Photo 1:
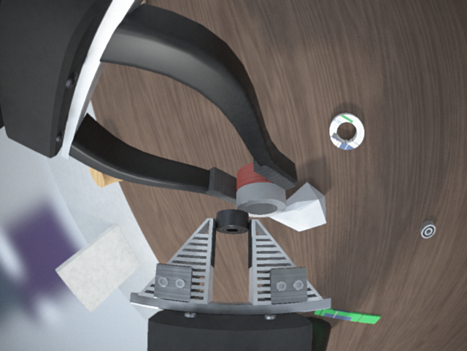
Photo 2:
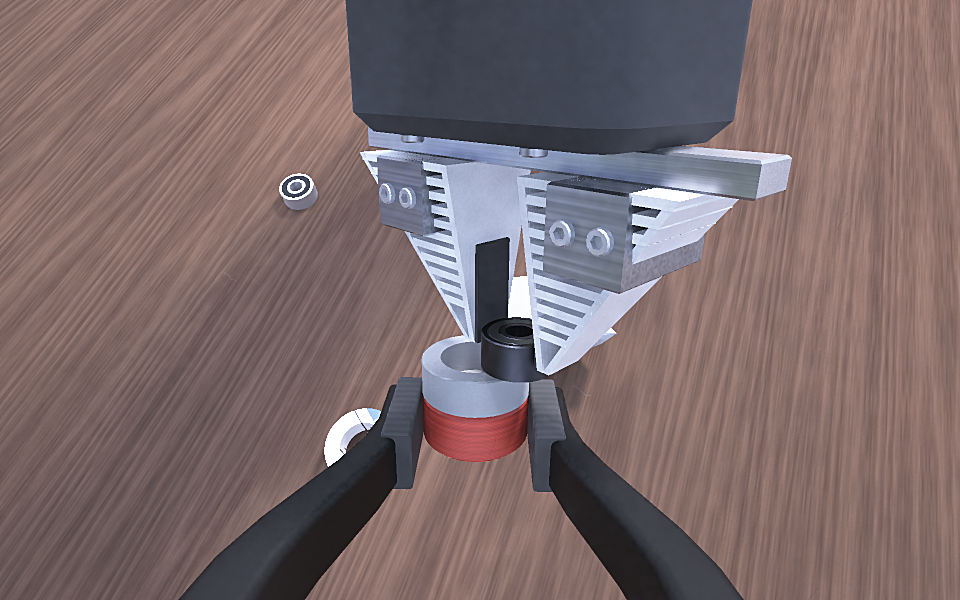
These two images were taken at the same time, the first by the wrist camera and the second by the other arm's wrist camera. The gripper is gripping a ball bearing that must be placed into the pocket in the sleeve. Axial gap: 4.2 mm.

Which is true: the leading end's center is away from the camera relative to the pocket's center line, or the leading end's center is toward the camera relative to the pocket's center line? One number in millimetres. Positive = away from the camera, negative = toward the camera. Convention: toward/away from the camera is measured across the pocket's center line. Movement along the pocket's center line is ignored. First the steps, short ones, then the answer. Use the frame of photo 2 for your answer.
Photo 2: leading end at (518, 364), pocket at (475, 356)
Photo 1: leading end at (232, 214), pocket at (261, 209)
Let g be the gap along the axis, d the offset away from photo 2's camera, and s the offset to the right in photo 2
s ≈ 10.8 mm
In photo 2 it looks -2.0 mm out along the axis: 0.9 g + 0.44 d - 0.02 s = -2.0
In photo 1 it looks -16.1 mm across the axis (right is positive): 0.59 d - 0.81 s = -16.1
Solving: g = 4.1 mm, d = -12.5 mm
So: -12.5
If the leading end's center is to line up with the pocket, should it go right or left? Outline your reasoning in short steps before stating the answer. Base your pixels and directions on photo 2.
Leading end at (518, 364), pocket at (475, 356)
Gap along the axis ≈ 4.2 mm
Pushed straight in, it lands at (517, 379)
Its miss has a component of 42.0 px right
Scale that way ≈ 3.89 px/mm
Offset = 42.0 / 3.89 = 10.8 mm
So: left
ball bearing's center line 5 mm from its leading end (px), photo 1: (232, 223)
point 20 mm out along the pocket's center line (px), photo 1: (262, 243)
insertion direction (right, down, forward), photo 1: [0.02, -0.87, 0.50]
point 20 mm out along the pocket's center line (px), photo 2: (476, 285)
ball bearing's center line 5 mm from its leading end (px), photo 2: (518, 345)
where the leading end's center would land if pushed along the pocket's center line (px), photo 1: (232, 207)
